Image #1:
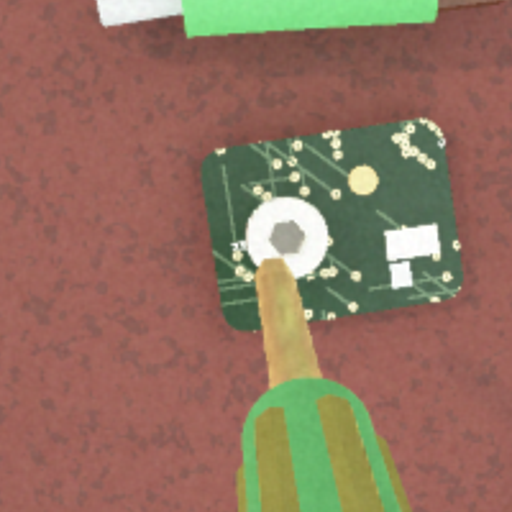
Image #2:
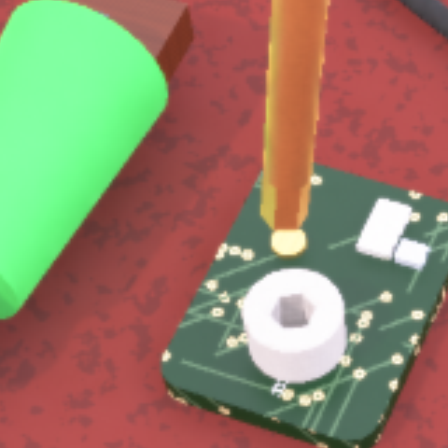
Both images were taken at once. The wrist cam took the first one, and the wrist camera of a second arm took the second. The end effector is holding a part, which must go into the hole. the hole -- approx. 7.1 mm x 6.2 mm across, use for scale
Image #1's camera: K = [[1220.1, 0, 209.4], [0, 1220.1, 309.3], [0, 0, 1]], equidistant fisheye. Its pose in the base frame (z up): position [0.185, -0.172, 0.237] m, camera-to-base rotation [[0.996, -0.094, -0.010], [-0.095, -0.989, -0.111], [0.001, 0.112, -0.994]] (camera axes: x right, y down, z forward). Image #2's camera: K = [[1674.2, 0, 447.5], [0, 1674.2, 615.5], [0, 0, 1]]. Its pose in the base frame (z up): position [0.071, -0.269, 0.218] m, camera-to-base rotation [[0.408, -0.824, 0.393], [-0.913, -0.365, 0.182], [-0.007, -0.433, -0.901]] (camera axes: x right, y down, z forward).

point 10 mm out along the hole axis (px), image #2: (286, 266)
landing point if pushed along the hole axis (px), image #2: (302, 339)
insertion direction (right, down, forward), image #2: [0.01, 0.43, 0.90]
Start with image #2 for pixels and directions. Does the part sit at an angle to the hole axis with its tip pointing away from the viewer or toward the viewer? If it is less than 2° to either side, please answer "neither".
away
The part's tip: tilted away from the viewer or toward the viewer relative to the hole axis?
away
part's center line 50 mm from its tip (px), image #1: (294, 372)
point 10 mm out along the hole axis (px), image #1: (291, 241)
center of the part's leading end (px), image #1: (273, 273)
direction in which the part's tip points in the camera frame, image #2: [-0.13, 0.36, 0.93]
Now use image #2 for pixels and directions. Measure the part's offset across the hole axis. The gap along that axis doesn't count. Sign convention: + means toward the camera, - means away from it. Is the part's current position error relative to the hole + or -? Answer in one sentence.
The error is +.
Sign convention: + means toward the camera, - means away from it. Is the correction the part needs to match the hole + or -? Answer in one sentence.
The correction is -.
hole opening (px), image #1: (287, 238)
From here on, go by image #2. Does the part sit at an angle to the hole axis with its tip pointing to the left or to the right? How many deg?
left, 7.2°
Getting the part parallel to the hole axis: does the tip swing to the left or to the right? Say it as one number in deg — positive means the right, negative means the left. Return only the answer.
+7.2
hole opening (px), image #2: (292, 308)
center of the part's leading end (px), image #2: (284, 215)
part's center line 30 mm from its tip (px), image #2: (295, 67)
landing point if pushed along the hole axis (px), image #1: (265, 260)
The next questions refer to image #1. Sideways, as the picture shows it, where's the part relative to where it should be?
Too far left
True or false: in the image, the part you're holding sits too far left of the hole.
True
